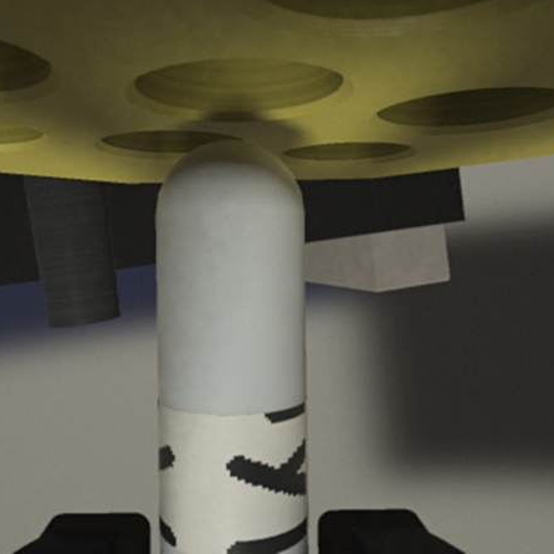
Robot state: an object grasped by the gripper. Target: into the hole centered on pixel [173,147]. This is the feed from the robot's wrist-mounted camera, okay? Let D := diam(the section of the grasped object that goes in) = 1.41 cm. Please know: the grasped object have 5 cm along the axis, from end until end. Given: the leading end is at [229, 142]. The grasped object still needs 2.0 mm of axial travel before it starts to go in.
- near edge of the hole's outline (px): [169, 132]
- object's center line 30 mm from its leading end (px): [233, 455]
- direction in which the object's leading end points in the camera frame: [-0.01, -1.00, 0.00]
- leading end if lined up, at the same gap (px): [173, 164]
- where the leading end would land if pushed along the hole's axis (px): [228, 121]

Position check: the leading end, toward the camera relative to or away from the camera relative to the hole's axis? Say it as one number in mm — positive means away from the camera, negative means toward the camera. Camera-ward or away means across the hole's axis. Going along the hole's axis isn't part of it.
-13
